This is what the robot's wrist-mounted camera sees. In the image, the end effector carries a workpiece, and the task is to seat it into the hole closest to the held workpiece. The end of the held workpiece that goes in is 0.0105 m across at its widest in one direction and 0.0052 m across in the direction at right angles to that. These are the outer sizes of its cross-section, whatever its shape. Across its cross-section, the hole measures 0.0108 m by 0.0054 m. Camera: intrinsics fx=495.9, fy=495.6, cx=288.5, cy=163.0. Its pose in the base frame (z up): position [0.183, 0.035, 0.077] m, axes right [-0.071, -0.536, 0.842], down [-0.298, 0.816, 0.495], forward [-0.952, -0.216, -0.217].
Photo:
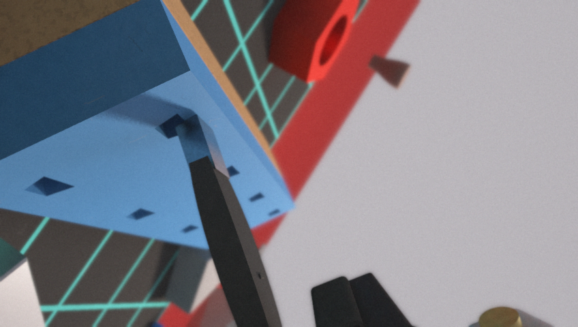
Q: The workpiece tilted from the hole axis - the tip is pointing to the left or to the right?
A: right
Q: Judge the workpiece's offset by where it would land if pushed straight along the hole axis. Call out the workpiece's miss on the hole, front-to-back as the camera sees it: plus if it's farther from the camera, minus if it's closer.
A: +2 mm
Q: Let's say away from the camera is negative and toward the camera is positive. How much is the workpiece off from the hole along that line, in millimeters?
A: -2 mm
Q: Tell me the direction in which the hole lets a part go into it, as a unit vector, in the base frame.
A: [0.05, -0.55, -0.83]
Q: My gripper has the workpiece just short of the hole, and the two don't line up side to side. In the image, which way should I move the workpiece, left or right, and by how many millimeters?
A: Left, 4 mm
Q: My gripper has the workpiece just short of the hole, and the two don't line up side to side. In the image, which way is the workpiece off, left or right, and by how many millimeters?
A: Right, 4 mm
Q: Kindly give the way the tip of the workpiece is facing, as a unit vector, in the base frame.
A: [0.06, -0.60, -0.80]
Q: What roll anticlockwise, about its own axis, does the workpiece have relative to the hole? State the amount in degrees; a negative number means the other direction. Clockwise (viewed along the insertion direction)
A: +1
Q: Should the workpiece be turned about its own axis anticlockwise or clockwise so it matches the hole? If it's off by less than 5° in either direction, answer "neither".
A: neither
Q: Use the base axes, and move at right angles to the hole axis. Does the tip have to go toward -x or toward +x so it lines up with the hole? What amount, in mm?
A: +x, 2 mm
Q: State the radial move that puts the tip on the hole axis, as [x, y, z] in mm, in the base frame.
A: [2.2, 2.8, -1.8]
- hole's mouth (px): (174, 128)
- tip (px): (193, 126)
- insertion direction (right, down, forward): [-0.41, -0.88, 0.25]
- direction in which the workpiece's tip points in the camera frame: [-0.35, -0.90, 0.25]
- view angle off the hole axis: 67°
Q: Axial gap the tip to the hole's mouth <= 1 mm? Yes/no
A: yes
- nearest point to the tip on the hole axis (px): (174, 129)
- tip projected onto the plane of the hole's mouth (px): (192, 124)
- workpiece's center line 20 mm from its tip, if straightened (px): (230, 216)
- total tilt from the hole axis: 3°
